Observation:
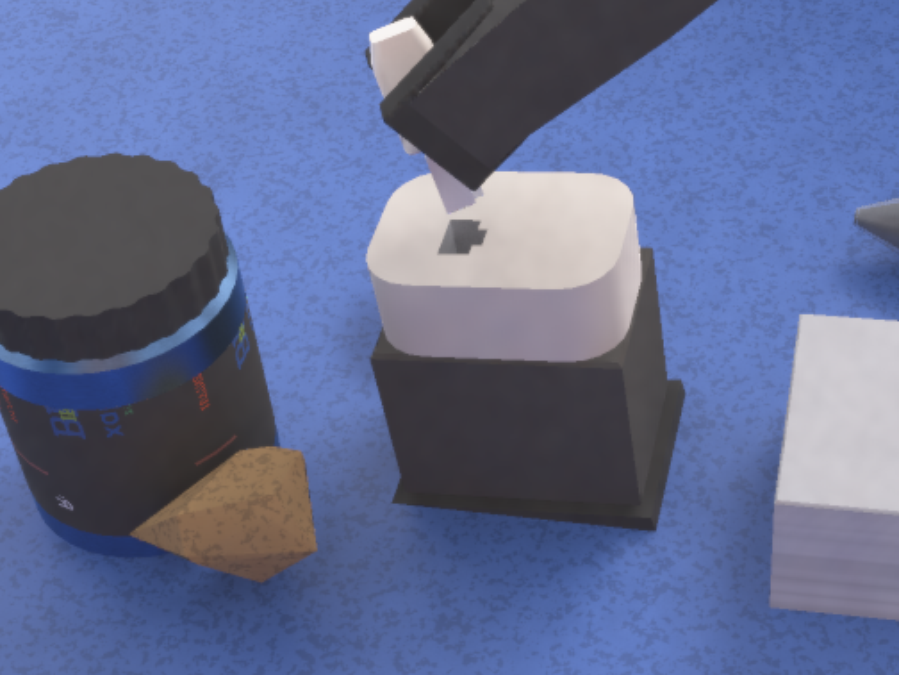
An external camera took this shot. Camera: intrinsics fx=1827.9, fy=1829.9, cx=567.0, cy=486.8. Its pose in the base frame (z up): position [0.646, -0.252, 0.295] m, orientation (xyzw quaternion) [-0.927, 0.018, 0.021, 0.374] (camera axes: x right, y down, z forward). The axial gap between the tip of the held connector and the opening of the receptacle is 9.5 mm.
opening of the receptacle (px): (459,237)
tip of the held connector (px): (459,201)
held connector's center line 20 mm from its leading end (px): (425,115)
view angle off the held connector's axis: 72°
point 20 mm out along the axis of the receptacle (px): (443,161)
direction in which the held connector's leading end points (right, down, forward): [0.32, 0.82, 0.47]
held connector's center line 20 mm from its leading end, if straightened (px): (443,122)
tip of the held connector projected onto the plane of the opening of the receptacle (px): (466,236)
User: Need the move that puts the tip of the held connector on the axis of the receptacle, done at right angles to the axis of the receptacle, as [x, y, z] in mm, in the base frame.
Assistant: [-1.5, 0.0, -0.1]
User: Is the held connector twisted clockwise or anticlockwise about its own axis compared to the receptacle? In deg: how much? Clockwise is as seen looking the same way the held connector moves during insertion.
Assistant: 24° anticlockwise
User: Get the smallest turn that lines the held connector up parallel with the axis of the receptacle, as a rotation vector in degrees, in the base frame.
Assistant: [15, 12, 1]
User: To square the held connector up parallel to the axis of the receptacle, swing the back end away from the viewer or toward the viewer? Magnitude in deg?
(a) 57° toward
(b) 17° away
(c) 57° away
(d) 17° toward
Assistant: d
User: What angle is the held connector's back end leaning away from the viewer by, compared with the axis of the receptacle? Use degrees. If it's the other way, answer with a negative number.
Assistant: 17
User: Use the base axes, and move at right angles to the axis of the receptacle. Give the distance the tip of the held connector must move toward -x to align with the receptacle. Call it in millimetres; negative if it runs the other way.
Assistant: 1.5
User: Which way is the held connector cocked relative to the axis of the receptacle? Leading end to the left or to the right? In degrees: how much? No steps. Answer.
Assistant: 10° right
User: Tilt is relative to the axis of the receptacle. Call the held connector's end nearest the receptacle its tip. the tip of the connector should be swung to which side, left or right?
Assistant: left
